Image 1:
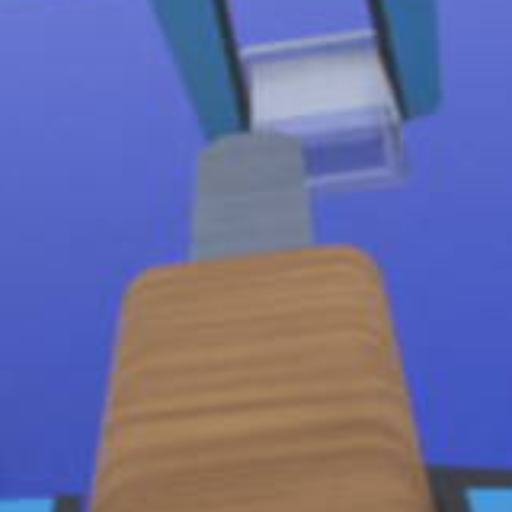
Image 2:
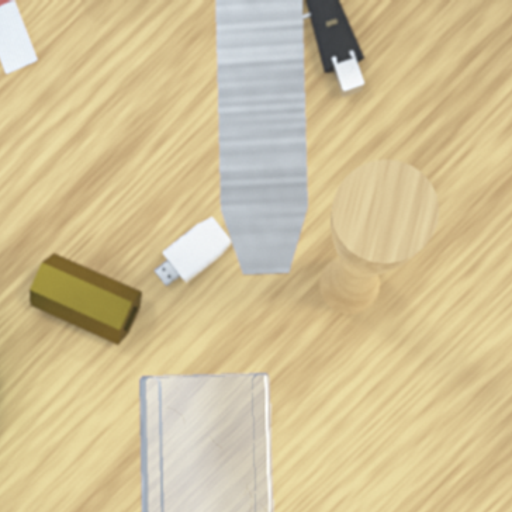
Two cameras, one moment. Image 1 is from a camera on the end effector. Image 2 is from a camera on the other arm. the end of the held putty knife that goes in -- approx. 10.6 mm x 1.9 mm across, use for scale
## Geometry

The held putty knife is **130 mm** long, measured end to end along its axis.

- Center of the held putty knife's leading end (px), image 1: [249, 137]
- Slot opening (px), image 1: [330, 162]
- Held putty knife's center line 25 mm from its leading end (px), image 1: [250, 200]
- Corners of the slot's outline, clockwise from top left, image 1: [274, 155], [383, 139], [386, 168], [279, 184]
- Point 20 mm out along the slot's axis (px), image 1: [340, 215]
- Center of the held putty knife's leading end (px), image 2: [265, 274]
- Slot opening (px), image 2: [205, 375]
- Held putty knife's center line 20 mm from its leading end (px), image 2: [261, 112]
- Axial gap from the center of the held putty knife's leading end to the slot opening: 11.9 mm
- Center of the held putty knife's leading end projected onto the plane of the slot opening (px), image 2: [268, 371]
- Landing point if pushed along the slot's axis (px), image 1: [247, 109]
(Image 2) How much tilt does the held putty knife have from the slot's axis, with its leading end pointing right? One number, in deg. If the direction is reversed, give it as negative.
0
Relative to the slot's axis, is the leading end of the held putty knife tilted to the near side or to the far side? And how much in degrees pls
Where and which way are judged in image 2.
1° to the far side
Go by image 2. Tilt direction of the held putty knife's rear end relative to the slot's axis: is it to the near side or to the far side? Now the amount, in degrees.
1° to the near side
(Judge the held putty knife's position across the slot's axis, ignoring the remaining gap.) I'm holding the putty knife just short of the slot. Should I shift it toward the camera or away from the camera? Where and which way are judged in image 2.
I should shift it away from the camera.
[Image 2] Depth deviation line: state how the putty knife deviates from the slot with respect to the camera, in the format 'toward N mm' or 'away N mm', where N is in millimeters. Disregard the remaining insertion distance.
toward 7.6 mm
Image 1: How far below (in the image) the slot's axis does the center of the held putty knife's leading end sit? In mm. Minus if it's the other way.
-5.9
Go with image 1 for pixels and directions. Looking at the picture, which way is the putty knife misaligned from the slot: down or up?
Up
